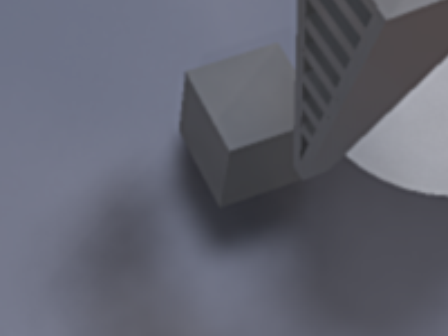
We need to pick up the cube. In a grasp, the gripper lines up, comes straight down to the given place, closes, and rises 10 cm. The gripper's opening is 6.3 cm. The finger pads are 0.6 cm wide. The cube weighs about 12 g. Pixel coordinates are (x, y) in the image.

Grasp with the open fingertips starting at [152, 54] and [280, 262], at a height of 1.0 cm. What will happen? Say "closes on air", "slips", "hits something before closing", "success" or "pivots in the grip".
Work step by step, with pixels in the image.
Way in: clear.
The fingers overlap it by 1.4 cm from their tips.
Width at the pads: 2.3 cm
Once gripped, the pads press on it head-on.
Weight: about 12 g
Center of mass: [248, 125], 1.1 cm horizontally from the middle of where it's gripped
The pads can hold that.
Answer: success
